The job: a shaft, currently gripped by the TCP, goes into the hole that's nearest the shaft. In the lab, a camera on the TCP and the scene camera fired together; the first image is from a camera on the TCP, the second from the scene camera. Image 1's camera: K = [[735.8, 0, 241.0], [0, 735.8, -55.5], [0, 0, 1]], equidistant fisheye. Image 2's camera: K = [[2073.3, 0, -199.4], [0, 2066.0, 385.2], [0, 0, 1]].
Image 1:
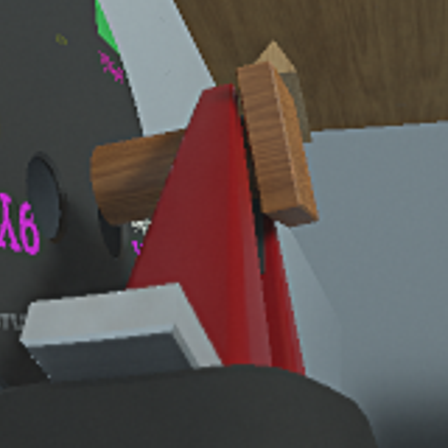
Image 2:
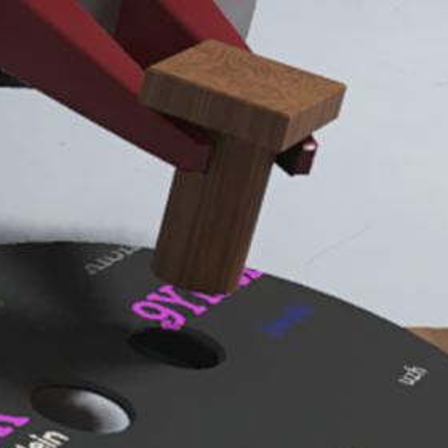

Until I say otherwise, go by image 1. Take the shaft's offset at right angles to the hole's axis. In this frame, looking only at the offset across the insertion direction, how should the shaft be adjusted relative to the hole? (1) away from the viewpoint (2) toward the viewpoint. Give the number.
1
